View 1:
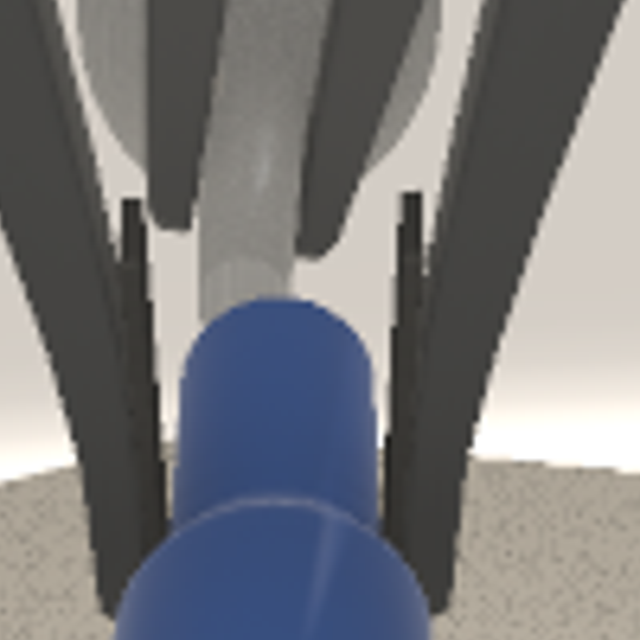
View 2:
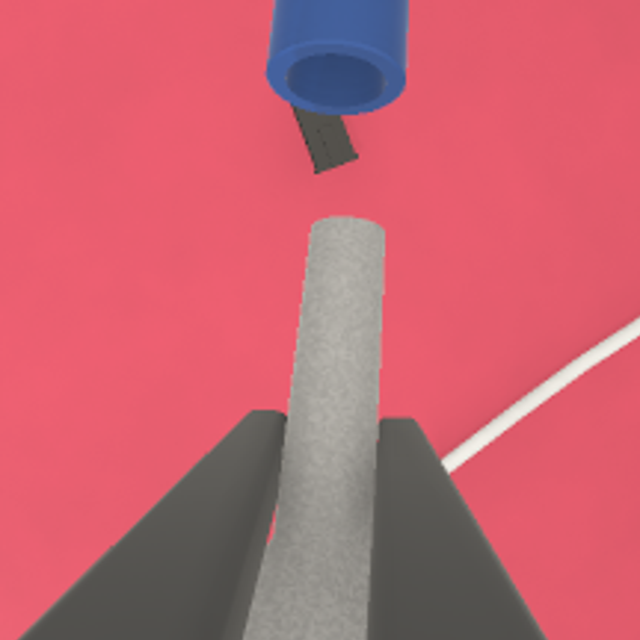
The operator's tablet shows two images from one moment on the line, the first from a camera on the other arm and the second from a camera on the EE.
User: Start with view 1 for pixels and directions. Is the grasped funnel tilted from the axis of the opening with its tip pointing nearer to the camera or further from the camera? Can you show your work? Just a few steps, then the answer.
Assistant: Tip at [243, 304]
50 mm back along its center line: [255, 81]
If it were straight, that would be at [252, 56]
The difference has a component of 24.3 px further from the camera
At about 9.45 px/mm, that's 24.3 / 9.45 = 2.6 mm
Its rear end leans asin(2.6 / 50) = 3° that way, so its tip points nearer to the camera
Answer: nearer

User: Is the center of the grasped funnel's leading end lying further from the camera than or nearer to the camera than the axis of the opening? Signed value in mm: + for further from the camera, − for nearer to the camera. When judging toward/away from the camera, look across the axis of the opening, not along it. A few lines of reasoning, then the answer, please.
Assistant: View 1: tip at [243, 304], opening at [277, 389]
View 2: tip at [348, 230], opening at [335, 81]
Let g be the gap along the axis, d the offset away from view 1's camera, and s the offset to the right in view 1
s ≈ -3.4 mm
In view 1 it looks 7.6 mm out along the axis: 0.53 g - 0.85 d - 0.01 s = 7.6
In view 2 it looks 18.4 mm out along the axis: 0.84 g + 0.53 d - 0.07 s = 18.4
Solving: g = 19.5 mm, d = 3.3 mm
Answer: +3.3
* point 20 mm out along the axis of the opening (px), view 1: [279, 269]
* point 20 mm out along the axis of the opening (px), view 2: [324, 220]
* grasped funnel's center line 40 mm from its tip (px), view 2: [321, 554]
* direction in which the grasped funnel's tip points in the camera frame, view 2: [0.08, -0.97, 0.23]
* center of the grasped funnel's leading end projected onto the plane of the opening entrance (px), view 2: [357, 98]
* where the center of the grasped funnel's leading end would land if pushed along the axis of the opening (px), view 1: [239, 421]

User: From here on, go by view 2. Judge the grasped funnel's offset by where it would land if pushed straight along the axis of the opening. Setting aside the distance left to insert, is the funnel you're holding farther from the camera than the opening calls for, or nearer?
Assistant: Farther

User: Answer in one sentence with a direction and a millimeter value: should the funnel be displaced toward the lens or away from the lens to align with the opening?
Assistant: It should be displaced 3.7 mm toward the lens.
